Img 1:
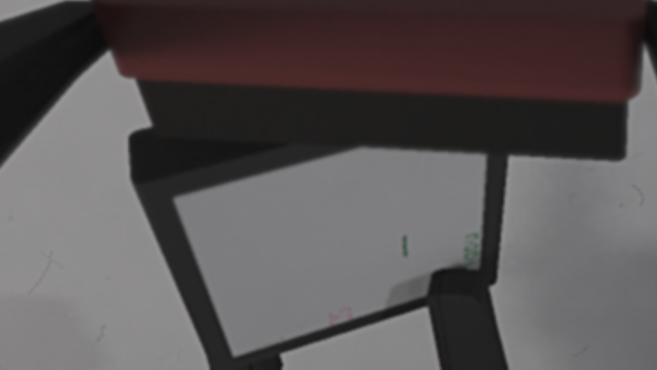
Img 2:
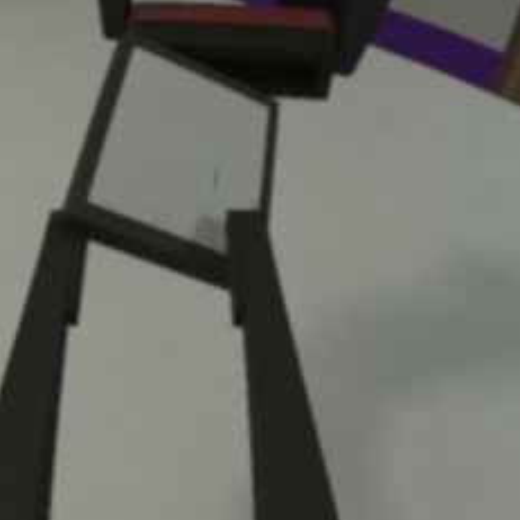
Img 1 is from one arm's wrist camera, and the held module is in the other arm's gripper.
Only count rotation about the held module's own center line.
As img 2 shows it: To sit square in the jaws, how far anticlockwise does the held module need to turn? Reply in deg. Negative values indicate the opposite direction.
25
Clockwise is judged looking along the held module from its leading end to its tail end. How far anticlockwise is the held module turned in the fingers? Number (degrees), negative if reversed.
25
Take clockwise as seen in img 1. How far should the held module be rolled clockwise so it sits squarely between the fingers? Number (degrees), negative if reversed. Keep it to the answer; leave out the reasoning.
25
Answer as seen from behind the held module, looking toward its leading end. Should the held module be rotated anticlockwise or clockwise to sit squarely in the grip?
anticlockwise
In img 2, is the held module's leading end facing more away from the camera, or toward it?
away
